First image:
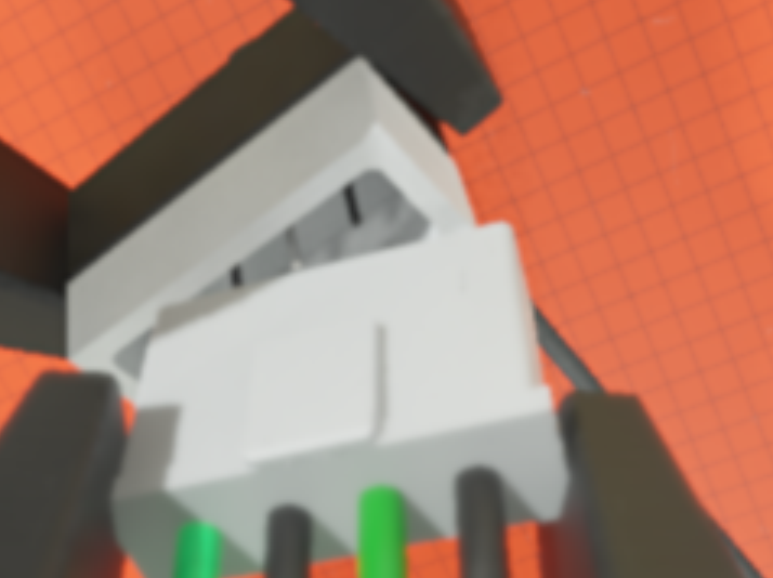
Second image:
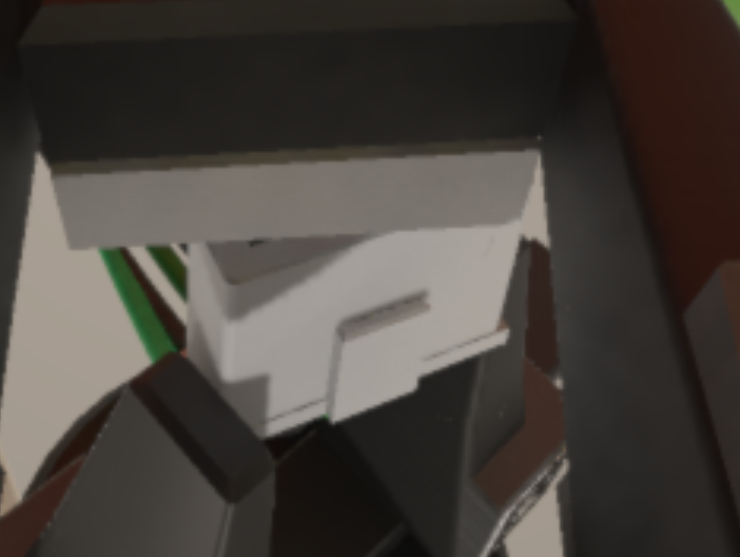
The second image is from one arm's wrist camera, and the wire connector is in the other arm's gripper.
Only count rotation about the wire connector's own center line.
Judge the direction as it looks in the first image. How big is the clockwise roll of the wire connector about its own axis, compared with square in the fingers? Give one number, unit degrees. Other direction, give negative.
-19
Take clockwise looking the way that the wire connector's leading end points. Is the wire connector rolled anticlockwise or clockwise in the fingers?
anticlockwise
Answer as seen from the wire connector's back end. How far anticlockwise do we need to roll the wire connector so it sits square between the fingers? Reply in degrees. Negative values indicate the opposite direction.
-19
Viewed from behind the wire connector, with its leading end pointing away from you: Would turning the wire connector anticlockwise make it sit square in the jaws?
no
